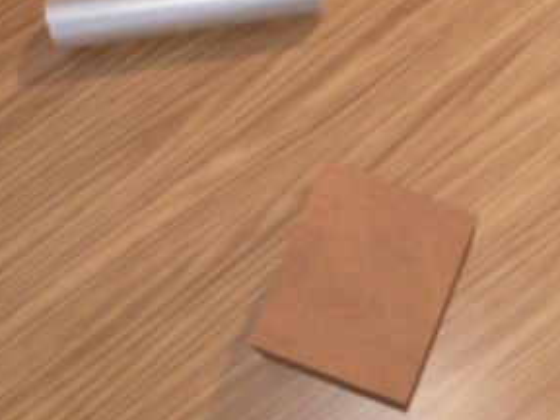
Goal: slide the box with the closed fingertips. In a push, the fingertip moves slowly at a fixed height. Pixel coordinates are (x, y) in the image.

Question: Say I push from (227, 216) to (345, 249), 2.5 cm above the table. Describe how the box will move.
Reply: It slides, and turns clockwise by about 15° (seen from above).
